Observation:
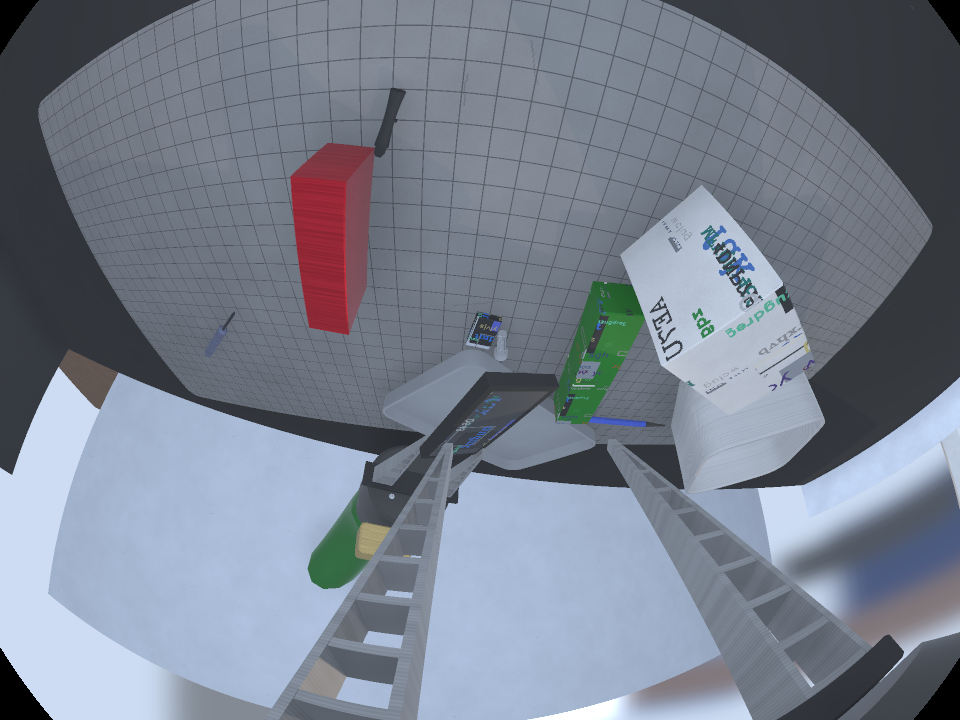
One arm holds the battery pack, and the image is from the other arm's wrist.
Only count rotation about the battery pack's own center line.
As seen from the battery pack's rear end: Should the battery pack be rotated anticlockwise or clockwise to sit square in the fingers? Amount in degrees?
17 degrees anticlockwise

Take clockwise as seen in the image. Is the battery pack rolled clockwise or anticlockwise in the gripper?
anticlockwise

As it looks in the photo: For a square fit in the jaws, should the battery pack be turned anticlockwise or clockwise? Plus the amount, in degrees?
17 degrees clockwise
